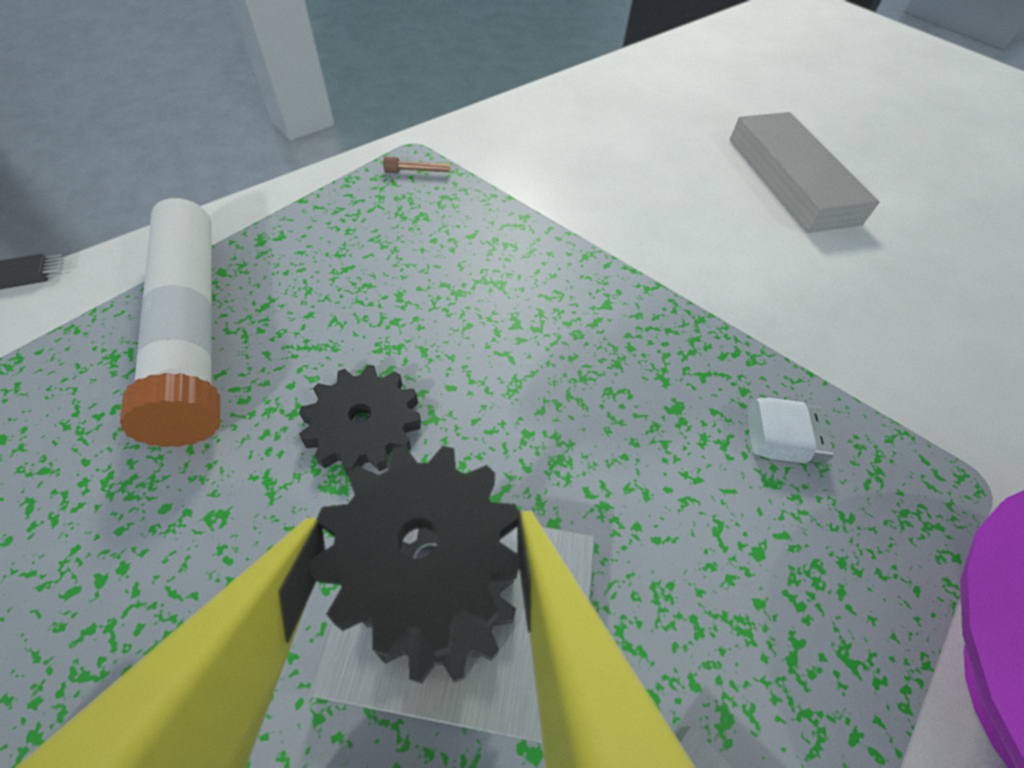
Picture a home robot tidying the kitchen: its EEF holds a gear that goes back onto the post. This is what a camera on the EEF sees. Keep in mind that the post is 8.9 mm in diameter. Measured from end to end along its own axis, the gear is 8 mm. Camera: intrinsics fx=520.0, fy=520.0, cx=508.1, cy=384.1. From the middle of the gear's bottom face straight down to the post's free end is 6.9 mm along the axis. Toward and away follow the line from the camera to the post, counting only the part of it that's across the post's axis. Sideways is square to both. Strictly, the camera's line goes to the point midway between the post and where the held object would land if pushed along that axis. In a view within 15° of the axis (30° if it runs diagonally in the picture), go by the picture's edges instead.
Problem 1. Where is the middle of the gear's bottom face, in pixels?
(420, 547)

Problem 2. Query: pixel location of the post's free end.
(430, 559)

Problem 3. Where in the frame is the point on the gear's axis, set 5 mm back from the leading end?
(418, 541)

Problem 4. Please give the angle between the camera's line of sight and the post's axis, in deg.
16°

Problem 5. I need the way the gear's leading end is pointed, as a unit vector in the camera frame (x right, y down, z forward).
[-0.04, 0.56, 0.83]

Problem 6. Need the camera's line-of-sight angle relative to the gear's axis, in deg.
18°

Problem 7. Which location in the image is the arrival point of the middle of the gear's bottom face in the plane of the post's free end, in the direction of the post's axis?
(423, 555)

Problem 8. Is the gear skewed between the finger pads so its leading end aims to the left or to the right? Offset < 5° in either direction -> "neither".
neither

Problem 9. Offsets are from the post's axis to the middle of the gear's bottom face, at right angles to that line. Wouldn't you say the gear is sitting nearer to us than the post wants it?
No

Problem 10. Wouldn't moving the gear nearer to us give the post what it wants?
Yes
